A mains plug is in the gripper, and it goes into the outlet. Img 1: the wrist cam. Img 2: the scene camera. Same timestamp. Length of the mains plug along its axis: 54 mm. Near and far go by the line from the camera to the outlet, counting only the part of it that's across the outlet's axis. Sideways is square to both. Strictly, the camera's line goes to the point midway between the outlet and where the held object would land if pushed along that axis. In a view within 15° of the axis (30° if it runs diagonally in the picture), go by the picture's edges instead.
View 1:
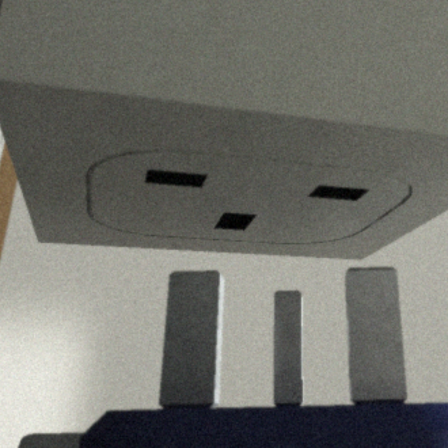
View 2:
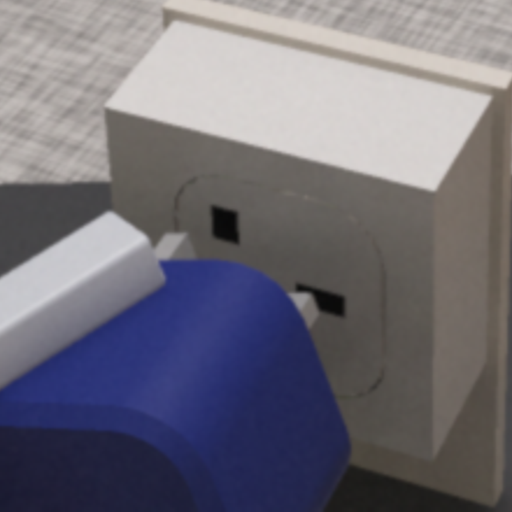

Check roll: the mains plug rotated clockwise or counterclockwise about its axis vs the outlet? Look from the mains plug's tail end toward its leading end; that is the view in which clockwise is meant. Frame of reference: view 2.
counterclockwise

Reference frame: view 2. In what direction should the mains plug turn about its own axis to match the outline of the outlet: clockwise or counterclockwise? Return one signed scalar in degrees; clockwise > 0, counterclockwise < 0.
18

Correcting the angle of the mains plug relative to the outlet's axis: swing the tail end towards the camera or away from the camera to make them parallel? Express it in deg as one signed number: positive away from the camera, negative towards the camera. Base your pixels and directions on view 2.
0

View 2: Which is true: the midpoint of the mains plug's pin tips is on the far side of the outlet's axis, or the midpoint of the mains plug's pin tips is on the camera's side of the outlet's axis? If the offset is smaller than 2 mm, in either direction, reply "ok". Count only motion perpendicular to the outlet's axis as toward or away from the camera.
camera's side
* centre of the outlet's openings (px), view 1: (245, 207)
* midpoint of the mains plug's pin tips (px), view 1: (286, 285)
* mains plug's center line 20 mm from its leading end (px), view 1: (287, 445)
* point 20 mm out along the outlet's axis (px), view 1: (240, 354)
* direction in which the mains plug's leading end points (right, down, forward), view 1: [-0.02, -0.90, 0.43]
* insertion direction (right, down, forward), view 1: [-0.02, -0.90, 0.43]
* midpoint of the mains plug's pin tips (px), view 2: (255, 301)
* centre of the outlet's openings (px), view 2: (279, 289)
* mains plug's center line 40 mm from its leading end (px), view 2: (143, 468)
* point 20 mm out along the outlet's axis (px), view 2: (228, 366)
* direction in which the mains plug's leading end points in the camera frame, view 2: [0.39, -0.52, 0.76]
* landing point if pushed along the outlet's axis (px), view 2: (282, 260)
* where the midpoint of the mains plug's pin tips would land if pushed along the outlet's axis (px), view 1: (286, 212)
